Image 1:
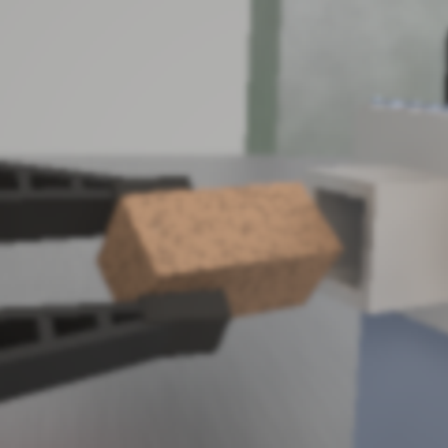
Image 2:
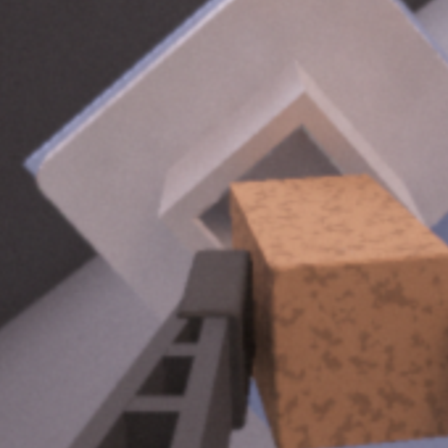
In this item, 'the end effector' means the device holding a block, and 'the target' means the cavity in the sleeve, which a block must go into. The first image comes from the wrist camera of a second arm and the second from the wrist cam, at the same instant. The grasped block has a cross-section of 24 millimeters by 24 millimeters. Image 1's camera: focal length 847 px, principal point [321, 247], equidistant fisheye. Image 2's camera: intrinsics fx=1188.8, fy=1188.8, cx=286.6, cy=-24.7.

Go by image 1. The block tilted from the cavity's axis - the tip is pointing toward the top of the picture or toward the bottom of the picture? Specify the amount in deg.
up, 2°
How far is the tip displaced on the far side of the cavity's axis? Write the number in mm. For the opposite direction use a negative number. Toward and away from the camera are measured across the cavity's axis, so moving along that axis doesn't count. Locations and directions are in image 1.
0
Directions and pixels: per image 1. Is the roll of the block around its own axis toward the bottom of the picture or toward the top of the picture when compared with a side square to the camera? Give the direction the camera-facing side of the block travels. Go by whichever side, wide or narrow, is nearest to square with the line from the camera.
up
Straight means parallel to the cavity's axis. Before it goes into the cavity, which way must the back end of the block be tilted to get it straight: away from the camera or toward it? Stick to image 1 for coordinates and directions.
The back end must be tilted 7° away from the camera.
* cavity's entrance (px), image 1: [335, 237]
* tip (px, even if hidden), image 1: [303, 243]
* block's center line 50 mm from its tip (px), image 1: [139, 265]
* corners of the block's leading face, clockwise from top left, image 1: [301, 183], [343, 249], [305, 303], [267, 239]
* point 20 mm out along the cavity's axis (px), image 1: [272, 243]
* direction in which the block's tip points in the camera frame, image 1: [0.77, -0.10, 0.63]
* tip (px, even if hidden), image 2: [301, 247]
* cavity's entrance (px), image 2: [294, 224]
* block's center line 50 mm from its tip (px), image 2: [360, 342]
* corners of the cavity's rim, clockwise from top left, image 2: [197, 219], [301, 128], [391, 229], [287, 318]
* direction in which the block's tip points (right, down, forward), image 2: [-0.14, -0.02, 0.99]
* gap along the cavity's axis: 10 mm
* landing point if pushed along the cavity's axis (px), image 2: [298, 228]
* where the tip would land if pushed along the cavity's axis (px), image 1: [334, 241]
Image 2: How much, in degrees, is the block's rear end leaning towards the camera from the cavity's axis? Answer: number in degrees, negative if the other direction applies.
3
